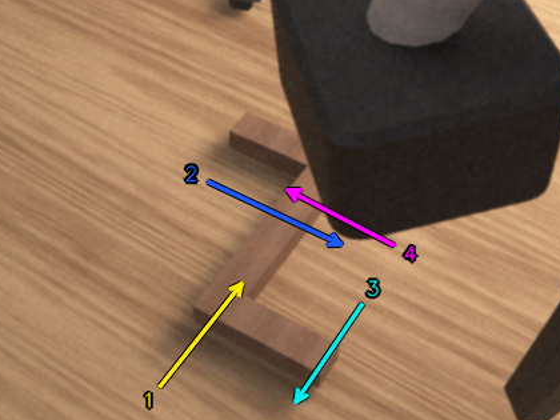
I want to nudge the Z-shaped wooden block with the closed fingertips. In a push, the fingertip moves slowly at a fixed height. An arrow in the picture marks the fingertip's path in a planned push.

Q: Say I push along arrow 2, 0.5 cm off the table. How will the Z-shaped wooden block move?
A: It slides, and turns clockwise by about 30° (seen from above).
